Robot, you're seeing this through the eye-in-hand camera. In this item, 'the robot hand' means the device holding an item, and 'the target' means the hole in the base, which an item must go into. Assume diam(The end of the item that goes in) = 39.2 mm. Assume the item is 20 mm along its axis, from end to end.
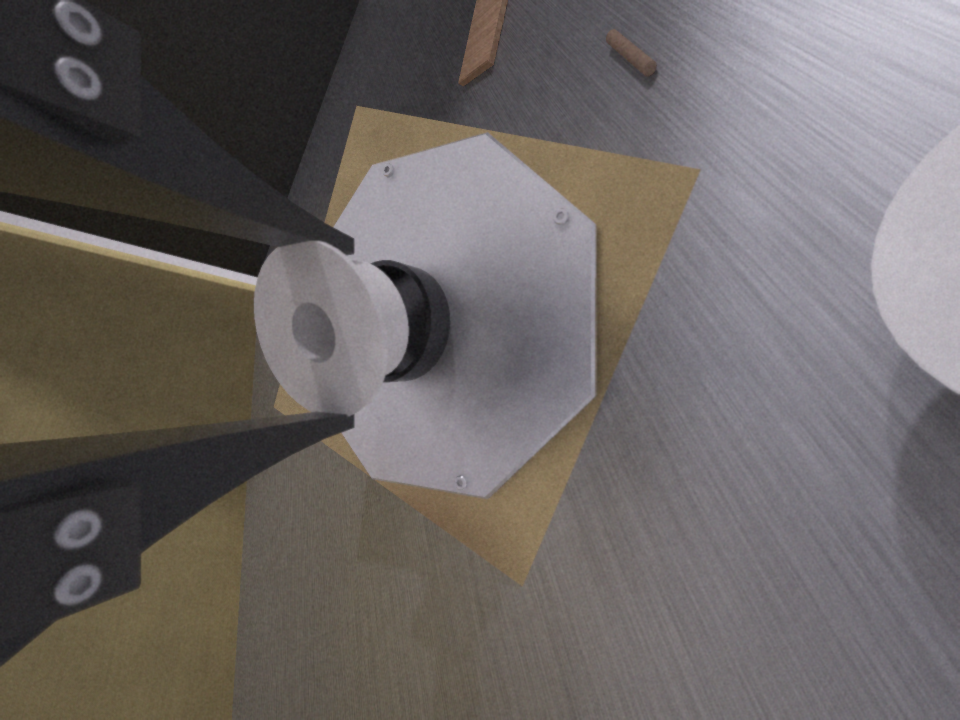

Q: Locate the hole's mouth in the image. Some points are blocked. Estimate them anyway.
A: [380, 321]

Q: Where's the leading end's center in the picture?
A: [360, 320]

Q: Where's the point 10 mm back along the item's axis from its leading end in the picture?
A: [338, 326]

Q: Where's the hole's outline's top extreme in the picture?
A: [386, 265]

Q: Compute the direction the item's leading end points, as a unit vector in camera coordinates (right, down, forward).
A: [0.48, -0.26, 0.84]

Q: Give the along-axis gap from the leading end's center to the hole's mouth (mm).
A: 12.6 mm

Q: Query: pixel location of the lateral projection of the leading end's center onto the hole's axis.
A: [355, 318]

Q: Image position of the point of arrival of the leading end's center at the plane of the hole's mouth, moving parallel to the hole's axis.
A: [386, 323]

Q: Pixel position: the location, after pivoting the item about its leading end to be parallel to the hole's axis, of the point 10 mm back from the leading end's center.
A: [337, 318]

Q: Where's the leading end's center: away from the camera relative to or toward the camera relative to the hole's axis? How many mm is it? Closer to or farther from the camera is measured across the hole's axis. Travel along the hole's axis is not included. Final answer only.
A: toward, 2.7 mm

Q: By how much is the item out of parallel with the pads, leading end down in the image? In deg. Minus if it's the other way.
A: -15
